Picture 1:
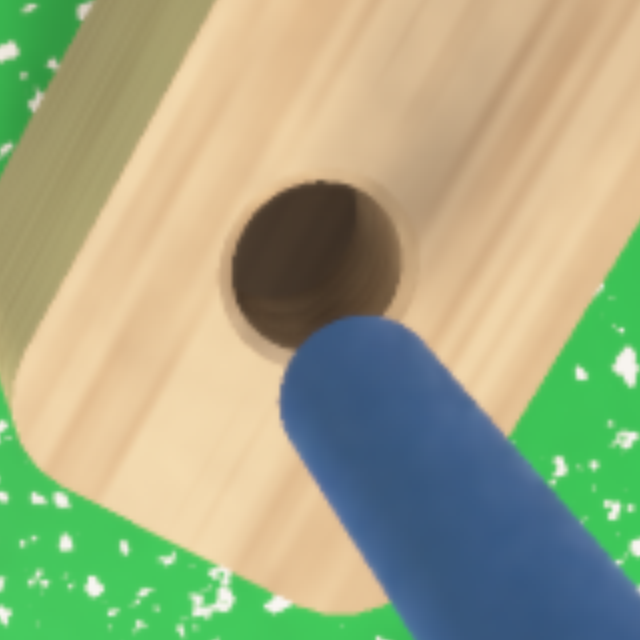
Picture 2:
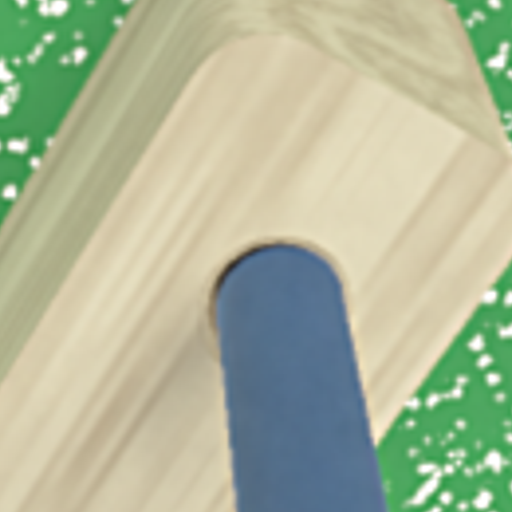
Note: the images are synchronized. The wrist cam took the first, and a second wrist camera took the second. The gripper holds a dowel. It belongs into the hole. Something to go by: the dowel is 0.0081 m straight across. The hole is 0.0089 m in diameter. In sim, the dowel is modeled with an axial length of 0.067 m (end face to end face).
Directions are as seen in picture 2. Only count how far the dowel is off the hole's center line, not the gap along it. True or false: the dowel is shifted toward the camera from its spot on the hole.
True

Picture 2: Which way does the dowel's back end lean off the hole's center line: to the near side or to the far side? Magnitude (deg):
0.0°
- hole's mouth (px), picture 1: (319, 270)
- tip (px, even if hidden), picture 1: (357, 394)
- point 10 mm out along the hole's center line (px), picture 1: (350, 309)
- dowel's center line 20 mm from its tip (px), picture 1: (431, 493)
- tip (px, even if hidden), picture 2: (279, 303)
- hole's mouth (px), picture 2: (273, 310)
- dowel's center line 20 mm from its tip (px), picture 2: (298, 428)
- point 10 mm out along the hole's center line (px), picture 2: (282, 365)
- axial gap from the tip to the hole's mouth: 10 mm
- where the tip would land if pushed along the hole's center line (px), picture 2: (271, 249)
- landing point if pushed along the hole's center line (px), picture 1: (326, 351)
